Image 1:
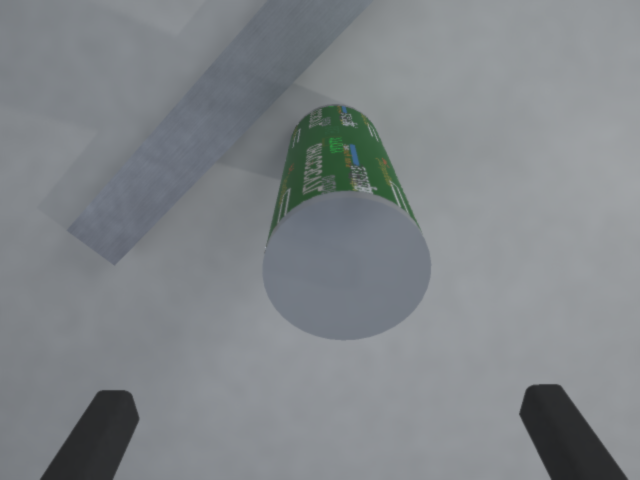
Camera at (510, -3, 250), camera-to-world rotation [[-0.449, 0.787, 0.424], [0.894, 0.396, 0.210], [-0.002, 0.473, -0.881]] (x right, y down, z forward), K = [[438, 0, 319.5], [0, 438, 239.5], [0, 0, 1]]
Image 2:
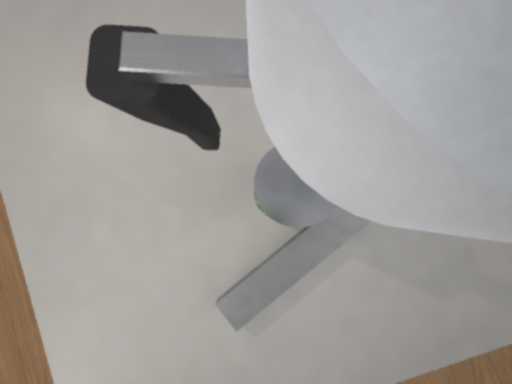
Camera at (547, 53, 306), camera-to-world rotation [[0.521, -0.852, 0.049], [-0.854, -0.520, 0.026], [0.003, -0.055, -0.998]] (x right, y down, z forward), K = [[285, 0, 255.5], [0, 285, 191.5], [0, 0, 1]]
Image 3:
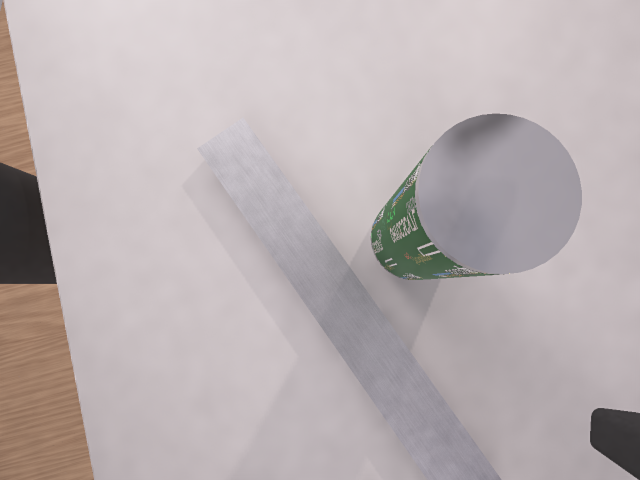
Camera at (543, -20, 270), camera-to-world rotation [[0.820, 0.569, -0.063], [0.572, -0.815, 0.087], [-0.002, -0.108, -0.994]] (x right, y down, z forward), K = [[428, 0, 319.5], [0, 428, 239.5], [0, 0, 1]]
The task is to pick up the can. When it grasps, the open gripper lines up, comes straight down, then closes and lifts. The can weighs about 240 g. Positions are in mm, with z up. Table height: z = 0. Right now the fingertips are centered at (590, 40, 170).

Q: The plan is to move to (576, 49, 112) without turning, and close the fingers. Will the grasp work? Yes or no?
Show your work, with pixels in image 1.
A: Open fingertips: (230, 263) and (503, 258)
Their height above the table: 112 mm
Way in: clear.
The fingers overlap it by 22 mm from their tips.
Width at the pads: 53 mm
Once gripped, the pads press on it about 10° from head-on.
Weight: about 240 g
Center of mass: (338, 194), 8 mm horizontally from the middle of where it's gripped
The pads can hold that.
Answer: Yes
